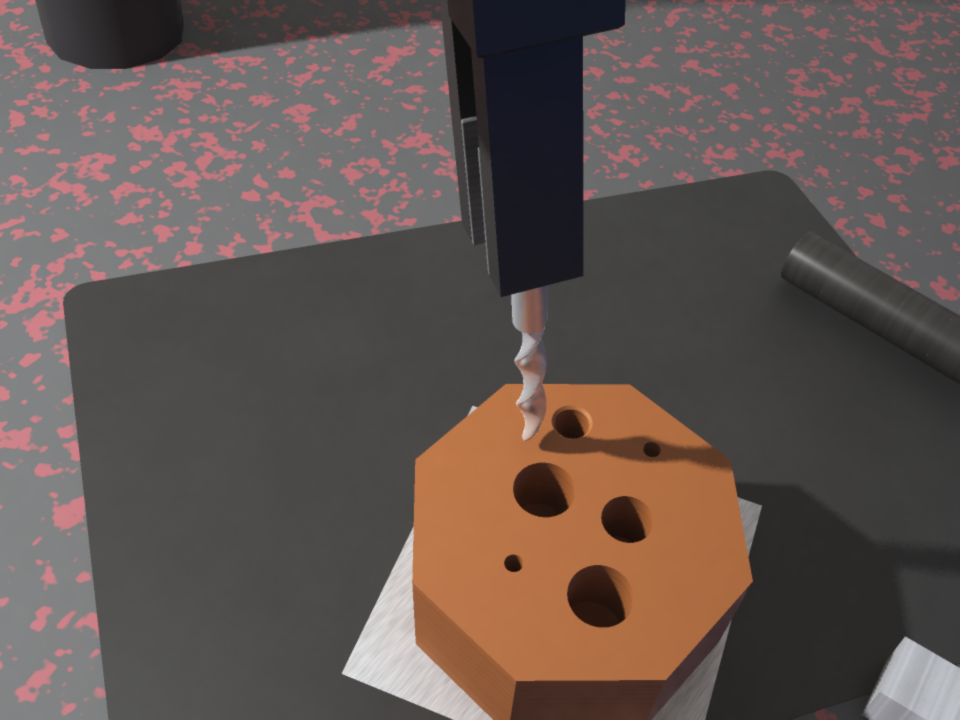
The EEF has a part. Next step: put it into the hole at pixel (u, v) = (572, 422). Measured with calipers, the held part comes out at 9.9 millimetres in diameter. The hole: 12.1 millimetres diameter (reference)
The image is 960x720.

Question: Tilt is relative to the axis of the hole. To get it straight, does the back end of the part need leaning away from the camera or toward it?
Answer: Away from the camera
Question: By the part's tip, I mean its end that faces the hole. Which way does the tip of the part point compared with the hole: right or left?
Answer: Right
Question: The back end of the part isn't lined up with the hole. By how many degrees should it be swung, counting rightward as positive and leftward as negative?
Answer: +4°
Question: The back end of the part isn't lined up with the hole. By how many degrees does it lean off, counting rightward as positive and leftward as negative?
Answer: -4°
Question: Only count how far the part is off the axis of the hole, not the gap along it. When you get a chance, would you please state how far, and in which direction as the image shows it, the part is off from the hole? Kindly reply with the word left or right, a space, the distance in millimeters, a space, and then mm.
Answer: left 13 mm
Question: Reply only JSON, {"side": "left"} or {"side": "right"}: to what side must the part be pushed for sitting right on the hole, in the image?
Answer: {"side": "right"}
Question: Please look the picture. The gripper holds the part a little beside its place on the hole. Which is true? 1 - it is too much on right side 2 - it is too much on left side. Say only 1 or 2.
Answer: 2
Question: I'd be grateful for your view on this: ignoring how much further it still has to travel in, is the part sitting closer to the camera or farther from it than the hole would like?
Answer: closer
